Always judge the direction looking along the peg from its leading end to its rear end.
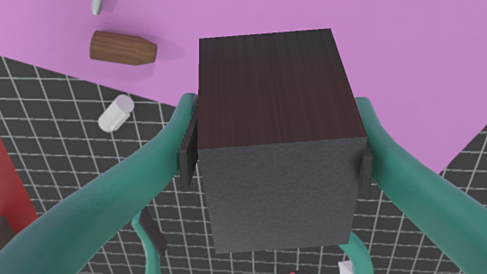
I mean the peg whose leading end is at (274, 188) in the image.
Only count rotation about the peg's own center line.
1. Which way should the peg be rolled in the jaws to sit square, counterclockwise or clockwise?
counterclockwise
